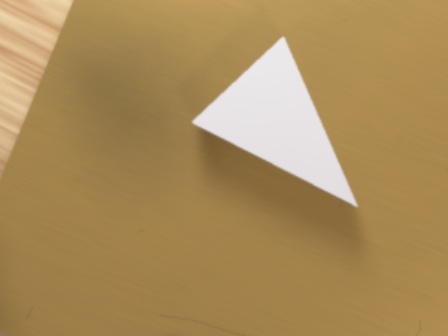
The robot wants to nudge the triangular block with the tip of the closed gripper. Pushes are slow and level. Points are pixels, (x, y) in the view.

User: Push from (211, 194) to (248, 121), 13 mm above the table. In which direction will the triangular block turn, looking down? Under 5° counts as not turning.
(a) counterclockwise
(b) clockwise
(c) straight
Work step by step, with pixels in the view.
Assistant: In the view, it goes mostly up.
The center of mass is at (278, 121).
The push's line passes left of the center of mass.
Pushing up, left of the center of mass, turns it clockwise.
Answer: b
